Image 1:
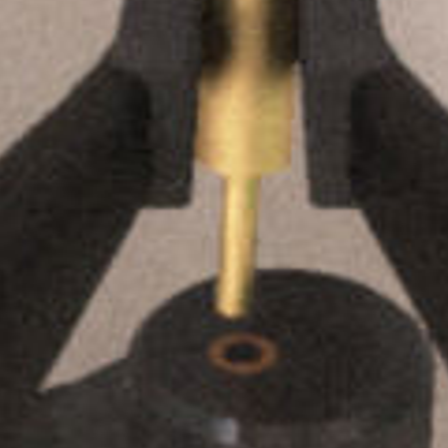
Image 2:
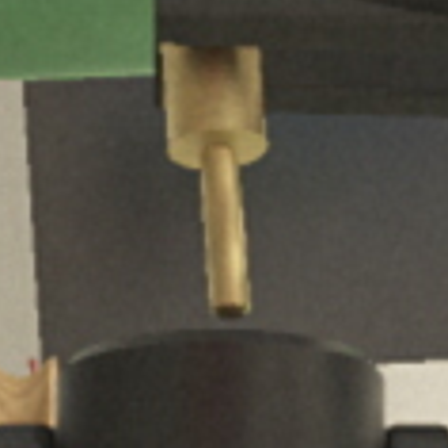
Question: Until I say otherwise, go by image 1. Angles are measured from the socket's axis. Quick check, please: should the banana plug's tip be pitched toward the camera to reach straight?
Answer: No

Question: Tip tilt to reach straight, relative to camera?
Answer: 4° away from the camera.

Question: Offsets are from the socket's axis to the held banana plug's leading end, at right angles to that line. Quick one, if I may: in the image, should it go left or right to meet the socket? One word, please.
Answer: right

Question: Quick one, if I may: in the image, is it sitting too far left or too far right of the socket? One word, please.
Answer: left

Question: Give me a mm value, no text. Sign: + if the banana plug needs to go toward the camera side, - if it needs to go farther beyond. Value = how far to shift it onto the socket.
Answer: 1.7

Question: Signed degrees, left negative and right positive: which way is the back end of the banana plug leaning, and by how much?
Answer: +3°

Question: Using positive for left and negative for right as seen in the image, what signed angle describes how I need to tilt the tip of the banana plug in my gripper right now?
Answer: -3°
